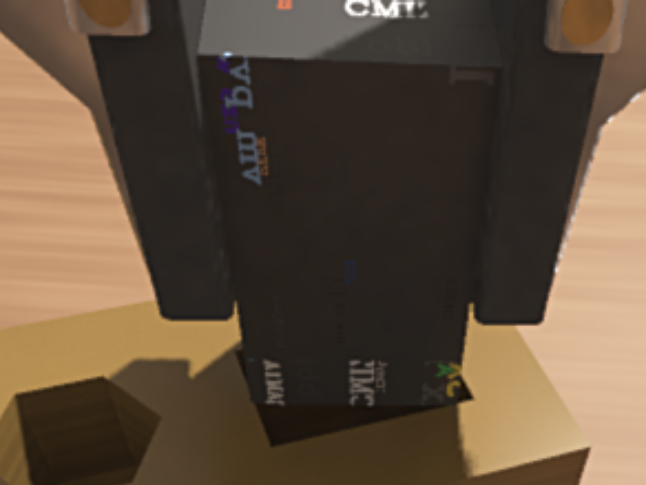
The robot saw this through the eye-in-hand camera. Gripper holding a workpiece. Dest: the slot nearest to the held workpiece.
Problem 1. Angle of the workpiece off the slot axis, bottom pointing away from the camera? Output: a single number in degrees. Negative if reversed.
+1
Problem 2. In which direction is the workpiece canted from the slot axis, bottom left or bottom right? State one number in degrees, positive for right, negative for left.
-1
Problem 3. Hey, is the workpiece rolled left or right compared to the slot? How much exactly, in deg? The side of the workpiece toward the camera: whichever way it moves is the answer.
Left, 18°
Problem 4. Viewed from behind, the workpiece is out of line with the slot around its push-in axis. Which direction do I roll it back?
Counterclockwise
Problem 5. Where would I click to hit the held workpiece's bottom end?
(354, 358)
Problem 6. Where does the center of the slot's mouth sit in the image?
(353, 374)
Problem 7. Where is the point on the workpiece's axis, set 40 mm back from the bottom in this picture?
(351, 52)
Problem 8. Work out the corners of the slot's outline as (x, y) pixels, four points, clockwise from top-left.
(234, 350), (425, 311), (475, 399), (271, 447)
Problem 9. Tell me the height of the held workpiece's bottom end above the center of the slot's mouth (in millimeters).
2 mm
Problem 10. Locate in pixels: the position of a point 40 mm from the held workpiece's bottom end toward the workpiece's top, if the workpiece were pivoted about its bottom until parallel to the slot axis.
(346, 49)
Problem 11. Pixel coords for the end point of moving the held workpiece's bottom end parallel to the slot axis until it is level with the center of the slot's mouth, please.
(354, 368)
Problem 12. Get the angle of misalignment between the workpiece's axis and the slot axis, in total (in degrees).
1°
